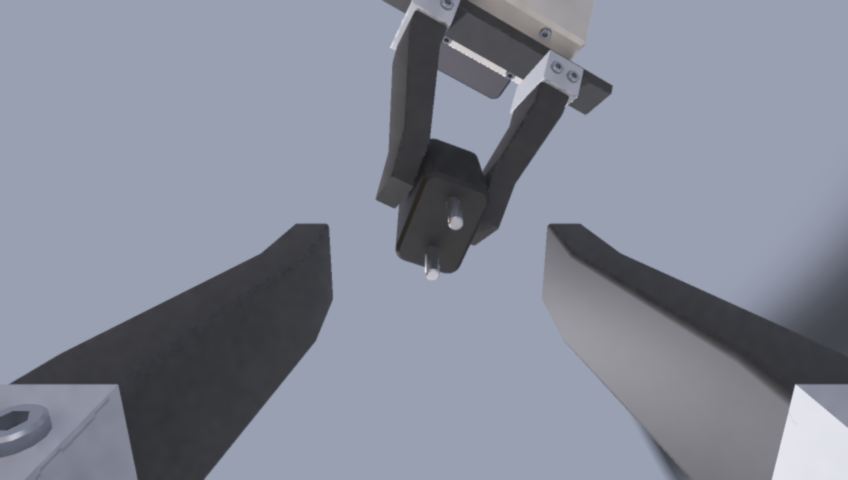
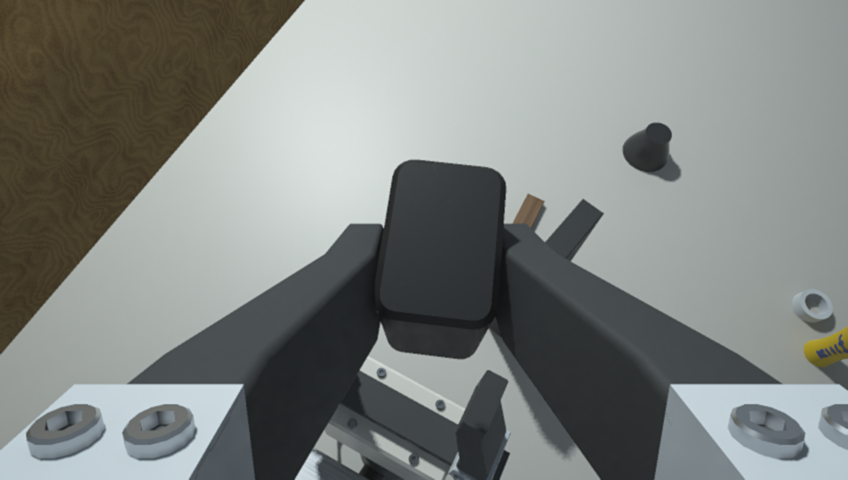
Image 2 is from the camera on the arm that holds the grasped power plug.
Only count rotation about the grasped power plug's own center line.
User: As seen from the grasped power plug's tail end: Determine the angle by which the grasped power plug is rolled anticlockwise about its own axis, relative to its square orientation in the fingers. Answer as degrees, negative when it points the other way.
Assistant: -7
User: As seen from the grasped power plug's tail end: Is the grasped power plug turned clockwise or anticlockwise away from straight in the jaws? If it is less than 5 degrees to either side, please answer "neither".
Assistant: clockwise
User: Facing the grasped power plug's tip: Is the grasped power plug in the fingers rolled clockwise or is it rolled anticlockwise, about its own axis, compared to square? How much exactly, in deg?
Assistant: 7 degrees anticlockwise
